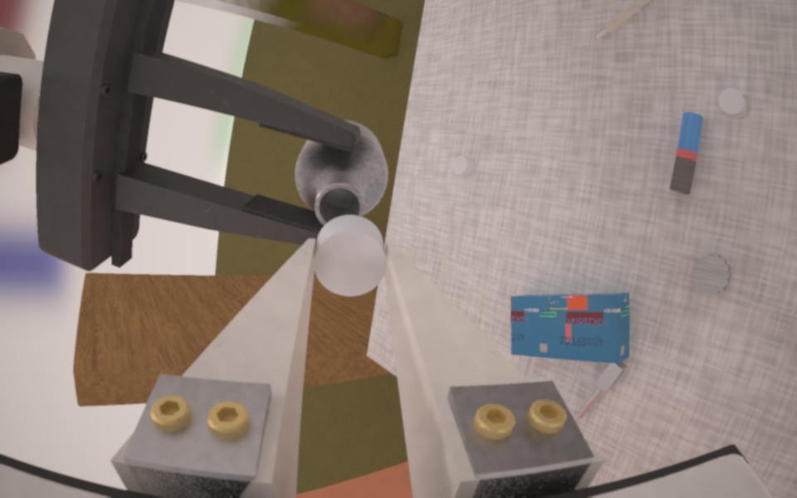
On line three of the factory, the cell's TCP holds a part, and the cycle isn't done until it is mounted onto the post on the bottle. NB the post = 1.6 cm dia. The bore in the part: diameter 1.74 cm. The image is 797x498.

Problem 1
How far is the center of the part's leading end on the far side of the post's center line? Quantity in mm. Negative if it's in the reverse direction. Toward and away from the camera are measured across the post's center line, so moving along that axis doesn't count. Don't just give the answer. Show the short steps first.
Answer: Leading end at (349, 245), post at (339, 207)
Gap along the axis ≈ 0.8 mm
Pushed straight on, it lands at (349, 244)
Its miss has a component of 37.2 px further from the camera
Scale that way ≈ 2.85 px/mm
Offset = 37.2 / 2.85 = 13.1 mm
Answer: 13.1

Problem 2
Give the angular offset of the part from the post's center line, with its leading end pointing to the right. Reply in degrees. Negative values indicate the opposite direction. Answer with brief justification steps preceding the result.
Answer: Leading end at (349, 245)
10 mm back along its center line: (350, 259)
If it were straight, that would be at (350, 259)
The difference has a component of 0.0 px to the right
At about 3.24 px/mm, that's 0.0 / 3.24 = 0.0 mm
Its back end leans asin(0.0 / 10) = 0° that way
Answer: 0

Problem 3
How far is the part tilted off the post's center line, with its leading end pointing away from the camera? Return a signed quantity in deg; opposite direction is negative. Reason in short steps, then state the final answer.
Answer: Leading end at (349, 245)
10 mm back along its center line: (350, 259)
If it were straight, that would be at (350, 259)
The difference has a component of 0.0 px further from the camera
At about 2.9 px/mm, that's 0.0 / 2.9 = 0.0 mm
Its back end leans asin(0.0 / 10) = 0° that way
Answer: 0

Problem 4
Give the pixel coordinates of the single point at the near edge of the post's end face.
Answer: (339, 183)

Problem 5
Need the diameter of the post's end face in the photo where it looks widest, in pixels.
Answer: 50

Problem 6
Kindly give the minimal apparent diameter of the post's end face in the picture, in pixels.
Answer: 47

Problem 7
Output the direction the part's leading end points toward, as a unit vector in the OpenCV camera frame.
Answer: [-0.10, -0.42, 0.90]

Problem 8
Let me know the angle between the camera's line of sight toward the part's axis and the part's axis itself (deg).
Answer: 25

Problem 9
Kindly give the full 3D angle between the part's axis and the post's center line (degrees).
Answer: 0
